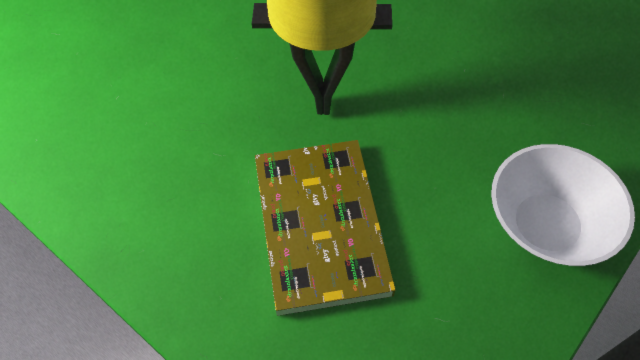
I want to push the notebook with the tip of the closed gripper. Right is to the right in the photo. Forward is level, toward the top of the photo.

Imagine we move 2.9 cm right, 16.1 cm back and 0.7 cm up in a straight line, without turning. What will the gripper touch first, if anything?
The notebook
